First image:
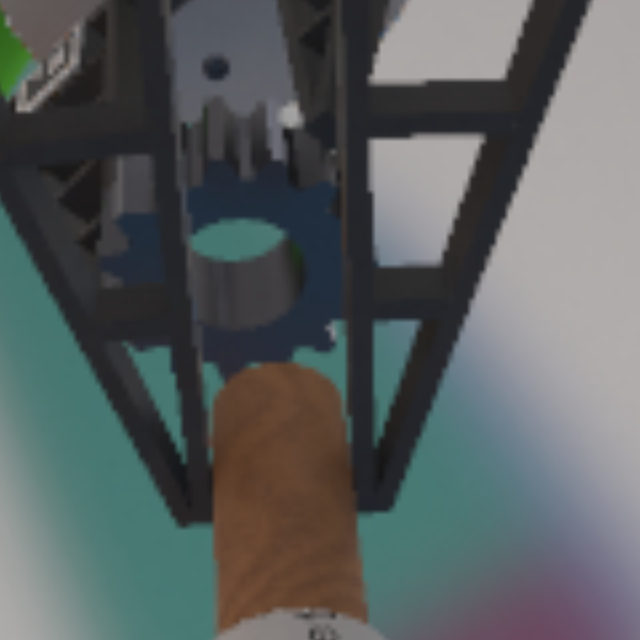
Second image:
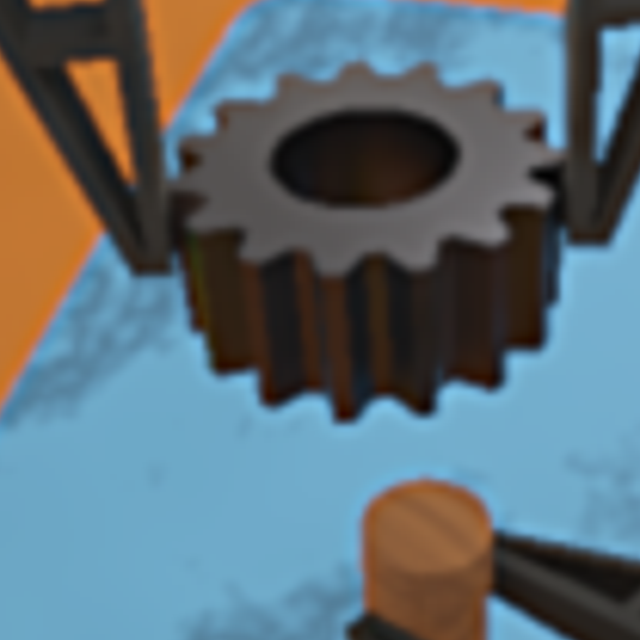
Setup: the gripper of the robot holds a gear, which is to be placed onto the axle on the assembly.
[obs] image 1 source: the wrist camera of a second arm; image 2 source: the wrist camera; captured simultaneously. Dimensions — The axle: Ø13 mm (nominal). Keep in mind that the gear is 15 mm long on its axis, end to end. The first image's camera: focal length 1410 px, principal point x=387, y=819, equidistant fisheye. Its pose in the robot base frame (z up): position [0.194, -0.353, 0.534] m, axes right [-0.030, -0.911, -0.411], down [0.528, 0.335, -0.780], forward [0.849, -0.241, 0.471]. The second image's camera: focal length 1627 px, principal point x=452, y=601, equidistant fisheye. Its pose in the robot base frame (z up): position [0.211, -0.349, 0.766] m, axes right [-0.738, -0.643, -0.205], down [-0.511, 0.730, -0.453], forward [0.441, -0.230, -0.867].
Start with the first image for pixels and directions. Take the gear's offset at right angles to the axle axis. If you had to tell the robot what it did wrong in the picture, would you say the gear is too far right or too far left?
I'd say it's too far left.
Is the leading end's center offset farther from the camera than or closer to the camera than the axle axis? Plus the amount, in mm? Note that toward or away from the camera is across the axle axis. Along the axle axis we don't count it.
farther, 3.1 mm
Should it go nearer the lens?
Yes
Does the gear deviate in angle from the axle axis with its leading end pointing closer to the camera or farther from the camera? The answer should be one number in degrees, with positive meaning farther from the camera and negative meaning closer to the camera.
-1
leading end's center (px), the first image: x=238, y=276
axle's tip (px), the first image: x=277, y=412
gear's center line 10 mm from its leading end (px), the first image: x=235, y=229
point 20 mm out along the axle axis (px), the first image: x=269, y=292
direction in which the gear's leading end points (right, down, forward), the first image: [0.12, 0.83, -0.54]
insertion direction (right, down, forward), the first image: [0.10, 0.85, -0.52]
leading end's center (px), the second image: x=373, y=300
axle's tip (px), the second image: x=426, y=524
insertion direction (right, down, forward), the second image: [-0.01, 0.66, 0.75]
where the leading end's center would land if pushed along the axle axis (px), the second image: x=379, y=526
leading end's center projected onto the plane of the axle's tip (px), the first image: x=245, y=438
